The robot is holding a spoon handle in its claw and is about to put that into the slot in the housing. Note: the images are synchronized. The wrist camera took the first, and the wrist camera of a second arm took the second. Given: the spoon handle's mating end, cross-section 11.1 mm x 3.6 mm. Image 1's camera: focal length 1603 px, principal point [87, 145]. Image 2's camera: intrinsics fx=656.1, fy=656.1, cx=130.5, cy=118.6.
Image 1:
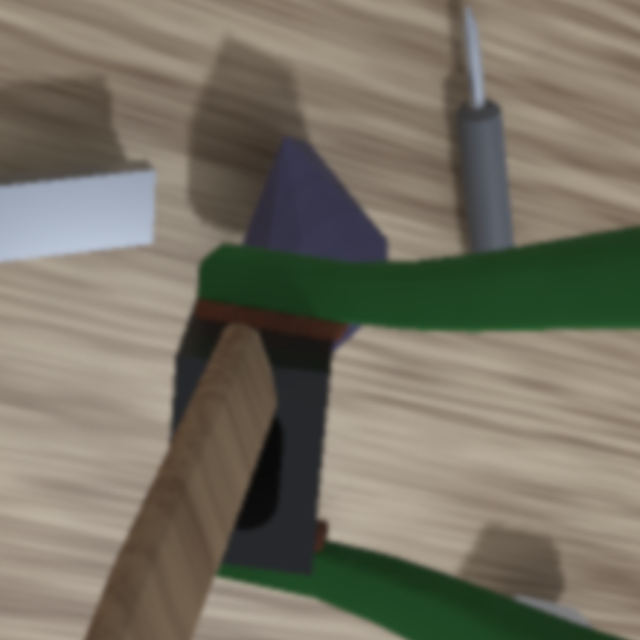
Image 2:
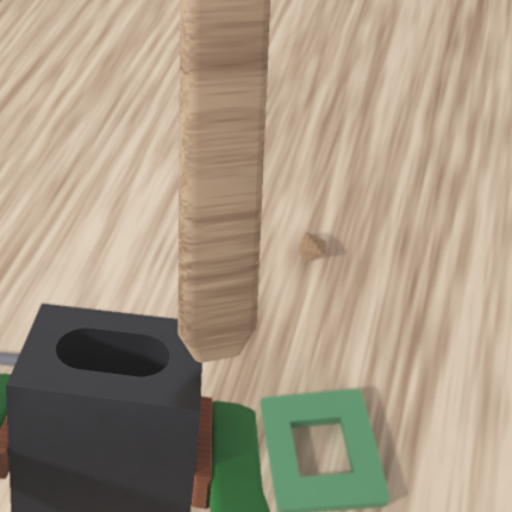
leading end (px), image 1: [255, 355]
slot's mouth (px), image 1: [244, 466]
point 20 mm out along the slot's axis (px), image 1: [228, 547]
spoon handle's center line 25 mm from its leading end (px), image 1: [213, 456]
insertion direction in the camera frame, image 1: [0.18, -0.22, 0.96]
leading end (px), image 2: [217, 354]
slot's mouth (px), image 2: [112, 351]
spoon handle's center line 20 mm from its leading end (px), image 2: [220, 219]
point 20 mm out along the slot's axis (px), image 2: [116, 225]
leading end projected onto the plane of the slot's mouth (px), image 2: [216, 365]
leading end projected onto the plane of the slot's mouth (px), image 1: [256, 349]

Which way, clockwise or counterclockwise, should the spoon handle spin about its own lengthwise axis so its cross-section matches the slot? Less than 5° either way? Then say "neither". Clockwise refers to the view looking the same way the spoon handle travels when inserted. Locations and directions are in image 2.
clockwise

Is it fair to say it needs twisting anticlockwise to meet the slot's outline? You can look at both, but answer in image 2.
No

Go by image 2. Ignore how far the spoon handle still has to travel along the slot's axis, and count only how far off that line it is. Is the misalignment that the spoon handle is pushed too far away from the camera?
No

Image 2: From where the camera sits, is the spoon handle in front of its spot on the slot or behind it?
in front

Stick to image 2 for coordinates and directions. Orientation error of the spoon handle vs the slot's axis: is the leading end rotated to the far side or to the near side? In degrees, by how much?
4.9° to the near side

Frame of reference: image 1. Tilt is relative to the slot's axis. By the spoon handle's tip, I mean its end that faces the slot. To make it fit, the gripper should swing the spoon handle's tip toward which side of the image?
Left

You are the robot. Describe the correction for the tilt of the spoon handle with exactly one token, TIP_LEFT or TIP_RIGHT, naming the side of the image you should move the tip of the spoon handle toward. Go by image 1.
TIP_LEFT
